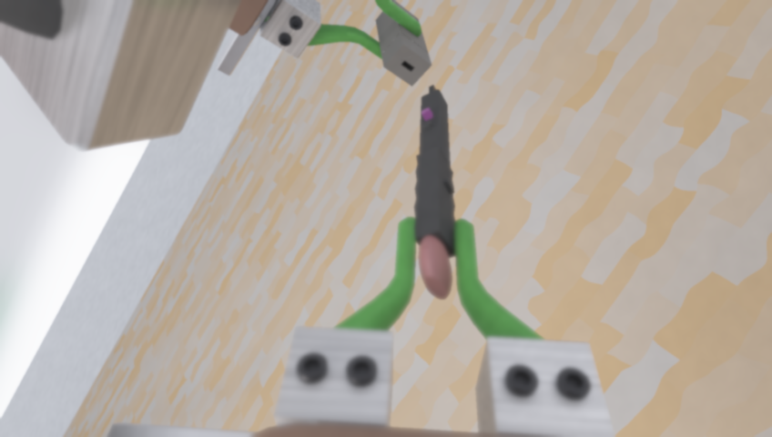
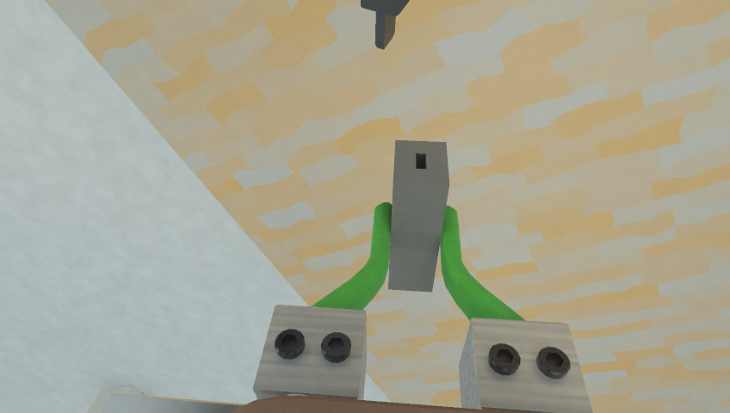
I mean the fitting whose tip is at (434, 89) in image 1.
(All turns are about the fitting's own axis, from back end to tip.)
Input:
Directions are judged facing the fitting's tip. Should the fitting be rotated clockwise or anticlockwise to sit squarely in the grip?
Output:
anticlockwise
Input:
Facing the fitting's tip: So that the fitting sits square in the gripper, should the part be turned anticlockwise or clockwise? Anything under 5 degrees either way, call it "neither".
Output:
anticlockwise
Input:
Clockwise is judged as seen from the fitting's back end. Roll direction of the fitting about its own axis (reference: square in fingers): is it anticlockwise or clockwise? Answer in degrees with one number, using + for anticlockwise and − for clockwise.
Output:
29.6
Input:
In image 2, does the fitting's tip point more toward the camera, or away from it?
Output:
away
